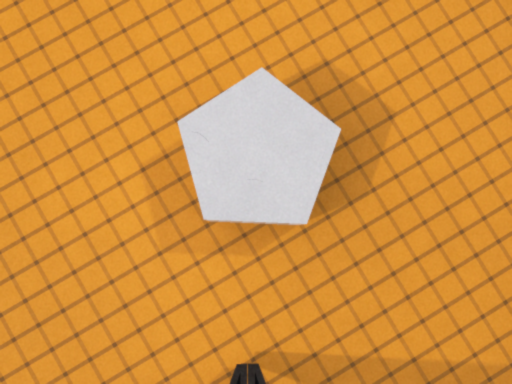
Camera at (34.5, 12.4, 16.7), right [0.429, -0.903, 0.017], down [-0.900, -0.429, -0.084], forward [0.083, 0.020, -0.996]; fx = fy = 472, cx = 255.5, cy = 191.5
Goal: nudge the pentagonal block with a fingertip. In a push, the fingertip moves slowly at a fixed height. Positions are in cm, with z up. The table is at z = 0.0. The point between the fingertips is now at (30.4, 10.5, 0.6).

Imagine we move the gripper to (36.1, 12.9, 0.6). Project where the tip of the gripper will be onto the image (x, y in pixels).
(253, 185)

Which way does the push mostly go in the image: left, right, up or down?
up

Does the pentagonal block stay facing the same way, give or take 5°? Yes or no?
Yes

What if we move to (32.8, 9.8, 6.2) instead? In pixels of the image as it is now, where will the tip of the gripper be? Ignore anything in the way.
(320, 355)
